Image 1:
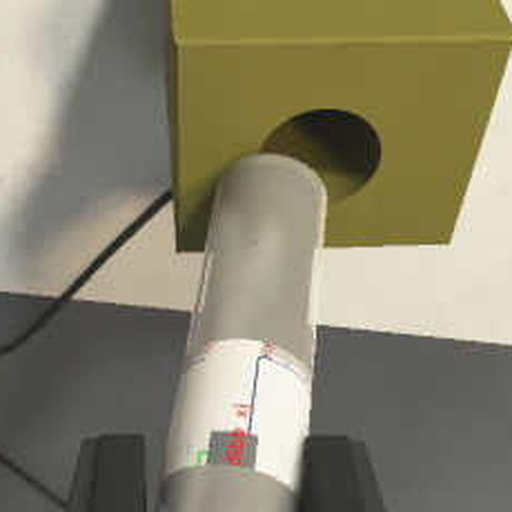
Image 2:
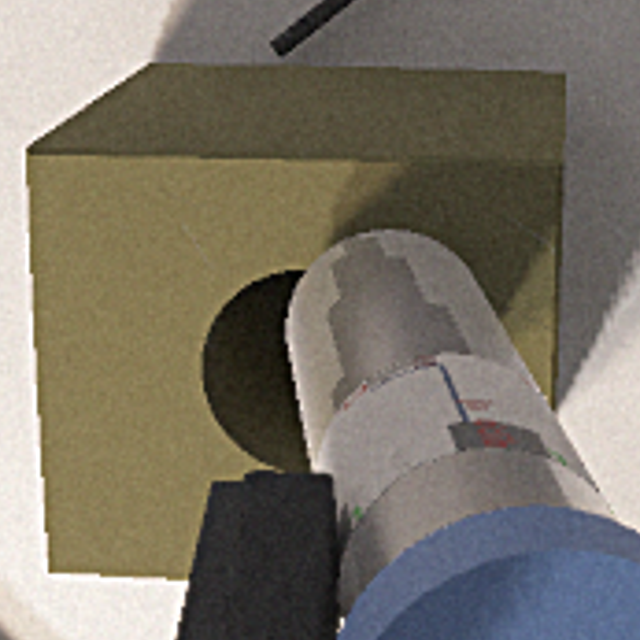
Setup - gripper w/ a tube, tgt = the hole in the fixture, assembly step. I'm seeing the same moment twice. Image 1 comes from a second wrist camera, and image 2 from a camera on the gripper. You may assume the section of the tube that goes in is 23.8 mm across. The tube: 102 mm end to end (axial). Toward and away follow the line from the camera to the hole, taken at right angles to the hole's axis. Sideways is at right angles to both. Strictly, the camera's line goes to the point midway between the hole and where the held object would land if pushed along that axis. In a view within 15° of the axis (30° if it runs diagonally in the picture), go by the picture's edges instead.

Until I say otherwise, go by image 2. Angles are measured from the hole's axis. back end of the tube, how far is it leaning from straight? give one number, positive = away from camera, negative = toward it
-4°

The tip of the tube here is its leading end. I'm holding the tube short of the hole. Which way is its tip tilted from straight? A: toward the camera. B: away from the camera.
B

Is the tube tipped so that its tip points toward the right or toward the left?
Its tip points toward the left.

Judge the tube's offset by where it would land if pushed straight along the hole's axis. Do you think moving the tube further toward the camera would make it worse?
Yes

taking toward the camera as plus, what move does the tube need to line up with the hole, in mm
-10.2 mm

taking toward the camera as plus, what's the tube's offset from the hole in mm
+10.2 mm

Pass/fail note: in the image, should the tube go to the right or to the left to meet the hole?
To the left

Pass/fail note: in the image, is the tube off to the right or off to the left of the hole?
Off to the right

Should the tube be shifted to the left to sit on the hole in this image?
Yes
